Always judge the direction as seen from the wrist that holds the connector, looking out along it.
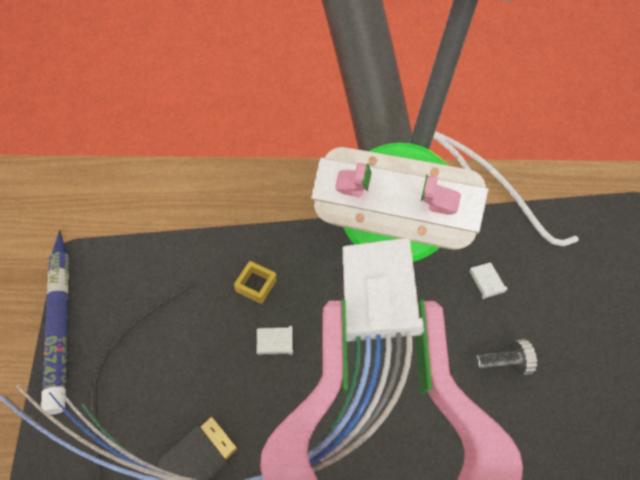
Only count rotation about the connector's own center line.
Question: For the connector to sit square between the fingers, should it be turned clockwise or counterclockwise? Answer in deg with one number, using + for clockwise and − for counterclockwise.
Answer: 15
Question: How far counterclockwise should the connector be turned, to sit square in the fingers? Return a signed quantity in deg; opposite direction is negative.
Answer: -15
